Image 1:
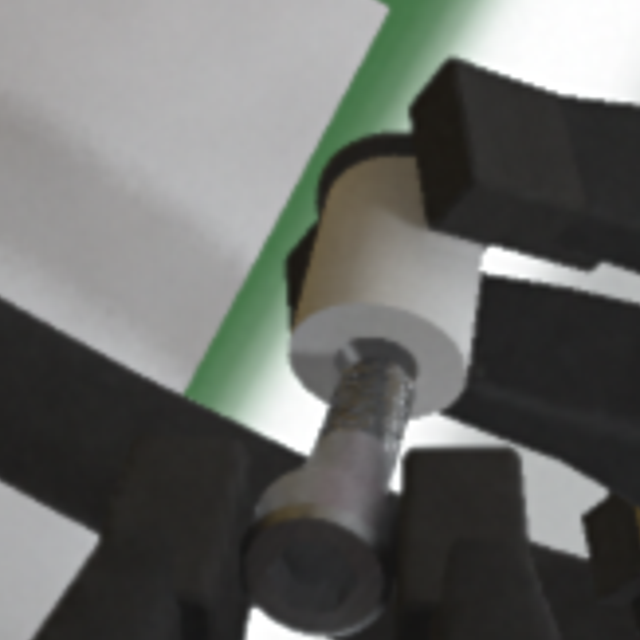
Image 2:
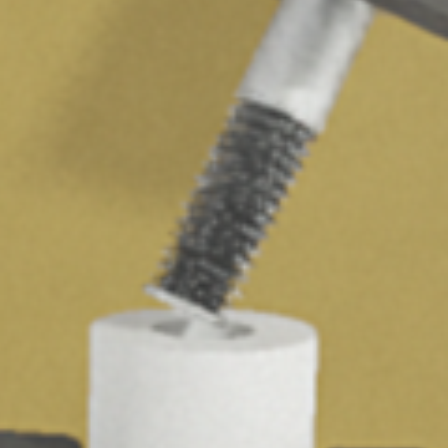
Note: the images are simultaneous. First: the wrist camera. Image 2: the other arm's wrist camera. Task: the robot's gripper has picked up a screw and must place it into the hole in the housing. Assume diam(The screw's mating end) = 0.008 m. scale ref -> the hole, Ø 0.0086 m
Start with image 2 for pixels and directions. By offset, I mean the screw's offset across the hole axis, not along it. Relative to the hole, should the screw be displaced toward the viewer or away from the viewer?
Away from the viewer
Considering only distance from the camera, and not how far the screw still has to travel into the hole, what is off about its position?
It is too close to the camera
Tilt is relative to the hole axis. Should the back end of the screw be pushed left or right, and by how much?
Left, 24°
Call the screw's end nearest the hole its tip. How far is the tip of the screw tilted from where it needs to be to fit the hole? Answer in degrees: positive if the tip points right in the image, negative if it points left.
-24°
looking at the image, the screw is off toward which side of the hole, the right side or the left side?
the left side
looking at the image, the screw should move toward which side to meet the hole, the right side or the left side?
the right side
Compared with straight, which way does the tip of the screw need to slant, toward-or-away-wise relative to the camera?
Away from the camera
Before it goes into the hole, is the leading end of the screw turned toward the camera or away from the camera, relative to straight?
toward
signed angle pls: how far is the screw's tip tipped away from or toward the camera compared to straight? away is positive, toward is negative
-12°
